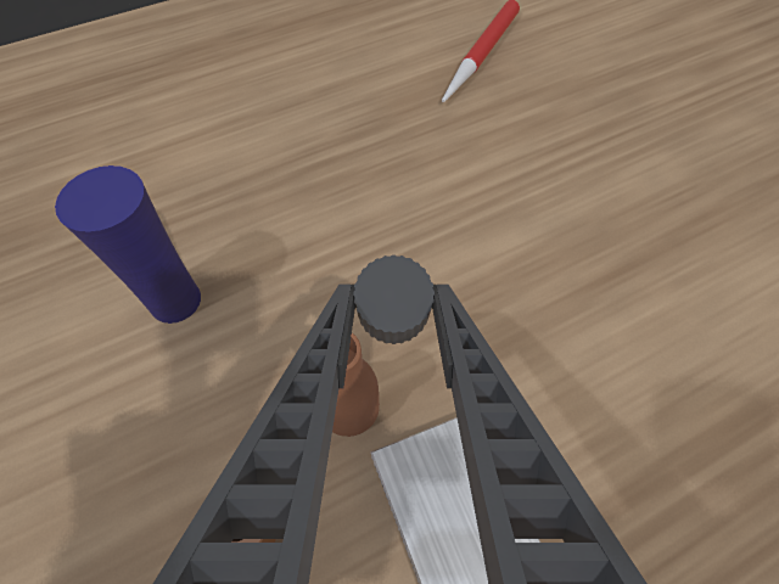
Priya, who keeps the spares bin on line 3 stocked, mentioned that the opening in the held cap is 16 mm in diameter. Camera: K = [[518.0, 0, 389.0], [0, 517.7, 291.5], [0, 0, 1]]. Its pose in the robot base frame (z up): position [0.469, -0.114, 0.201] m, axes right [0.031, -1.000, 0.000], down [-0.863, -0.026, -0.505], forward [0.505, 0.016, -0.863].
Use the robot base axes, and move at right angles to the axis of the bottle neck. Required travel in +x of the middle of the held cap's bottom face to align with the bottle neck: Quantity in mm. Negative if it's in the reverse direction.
-9.9
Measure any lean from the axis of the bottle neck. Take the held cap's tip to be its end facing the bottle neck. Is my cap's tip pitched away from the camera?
Yes.
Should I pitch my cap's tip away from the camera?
No.
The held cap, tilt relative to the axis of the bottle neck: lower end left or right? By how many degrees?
right, 2°
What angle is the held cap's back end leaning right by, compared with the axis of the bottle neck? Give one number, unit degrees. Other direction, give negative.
-2
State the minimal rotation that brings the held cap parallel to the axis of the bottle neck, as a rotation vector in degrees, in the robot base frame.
[0, 15, 0]
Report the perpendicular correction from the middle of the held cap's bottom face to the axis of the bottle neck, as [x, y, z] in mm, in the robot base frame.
[-9.9, 17.1, 0.0]
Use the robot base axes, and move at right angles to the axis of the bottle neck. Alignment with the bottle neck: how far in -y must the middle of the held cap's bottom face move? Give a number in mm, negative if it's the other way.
-17.1
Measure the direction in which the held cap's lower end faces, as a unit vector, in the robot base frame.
[0.25, 0.01, -0.97]
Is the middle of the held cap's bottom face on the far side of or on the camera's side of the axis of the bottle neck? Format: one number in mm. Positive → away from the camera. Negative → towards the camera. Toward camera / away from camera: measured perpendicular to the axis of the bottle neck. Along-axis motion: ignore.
7.5
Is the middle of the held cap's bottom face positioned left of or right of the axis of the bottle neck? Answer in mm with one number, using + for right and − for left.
18.2
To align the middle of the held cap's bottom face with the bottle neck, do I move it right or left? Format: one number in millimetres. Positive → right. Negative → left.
-18.2
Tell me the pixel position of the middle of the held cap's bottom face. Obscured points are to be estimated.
(393, 308)
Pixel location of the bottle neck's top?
(336, 349)
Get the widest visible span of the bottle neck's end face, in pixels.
49 px
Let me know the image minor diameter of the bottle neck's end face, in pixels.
44 px
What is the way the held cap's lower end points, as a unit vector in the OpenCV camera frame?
[0.00, 0.27, 0.96]
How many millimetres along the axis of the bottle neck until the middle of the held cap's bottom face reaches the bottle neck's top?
9.3 mm
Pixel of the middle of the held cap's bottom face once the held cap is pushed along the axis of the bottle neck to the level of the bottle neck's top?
(393, 322)
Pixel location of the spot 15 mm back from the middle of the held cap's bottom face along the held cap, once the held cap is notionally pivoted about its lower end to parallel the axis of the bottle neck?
(393, 282)
